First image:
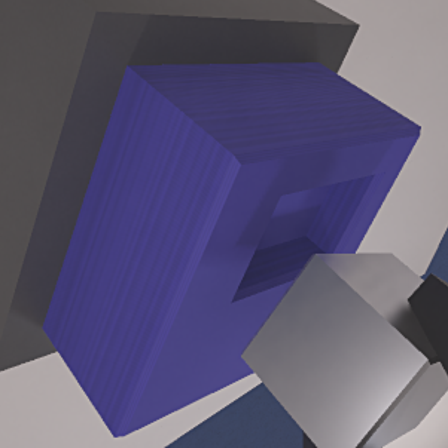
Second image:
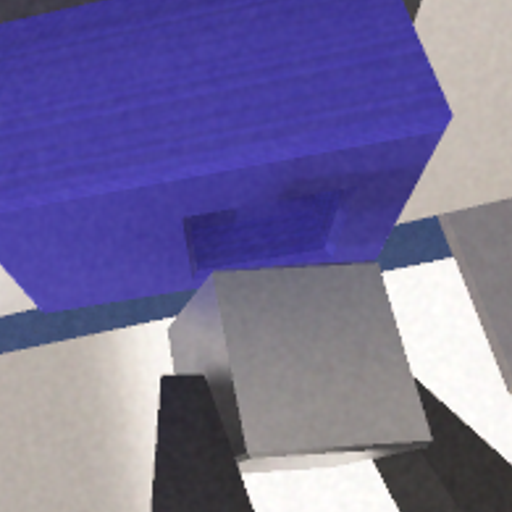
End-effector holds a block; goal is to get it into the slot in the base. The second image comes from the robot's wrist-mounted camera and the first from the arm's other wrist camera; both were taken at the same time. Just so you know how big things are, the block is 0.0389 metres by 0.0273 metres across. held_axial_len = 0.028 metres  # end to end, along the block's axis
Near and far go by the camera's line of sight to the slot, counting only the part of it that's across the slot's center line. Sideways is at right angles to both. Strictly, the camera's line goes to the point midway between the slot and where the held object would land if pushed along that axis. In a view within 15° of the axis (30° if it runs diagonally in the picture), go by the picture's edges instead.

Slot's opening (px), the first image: (312,234)
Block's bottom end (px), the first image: (319,298)
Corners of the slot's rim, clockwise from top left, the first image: (282,200), (379,177), (335,261), (237,296)
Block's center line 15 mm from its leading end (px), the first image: (371,350)
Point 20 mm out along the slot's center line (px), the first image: (377,290)
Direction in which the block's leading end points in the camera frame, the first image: [-0.58, -0.53, 0.62]
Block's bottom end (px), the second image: (259,295)
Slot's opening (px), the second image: (264,239)
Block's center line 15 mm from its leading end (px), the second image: (279,382)
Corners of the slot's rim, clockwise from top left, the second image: (190,218), (348,190), (326,255), (198,276)
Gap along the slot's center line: 14 mm
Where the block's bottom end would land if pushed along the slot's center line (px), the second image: (241,225)
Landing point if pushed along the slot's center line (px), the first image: (276,258)
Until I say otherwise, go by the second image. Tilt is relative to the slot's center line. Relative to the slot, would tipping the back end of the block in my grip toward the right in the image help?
Yes
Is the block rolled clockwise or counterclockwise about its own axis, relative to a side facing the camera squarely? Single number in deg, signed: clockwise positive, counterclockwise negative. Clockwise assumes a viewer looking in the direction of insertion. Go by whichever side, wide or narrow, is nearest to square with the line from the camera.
19.2
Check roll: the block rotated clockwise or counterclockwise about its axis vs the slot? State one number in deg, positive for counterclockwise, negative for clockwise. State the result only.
-14.7
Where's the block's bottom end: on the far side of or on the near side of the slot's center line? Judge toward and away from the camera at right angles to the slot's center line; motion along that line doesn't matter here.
Near side
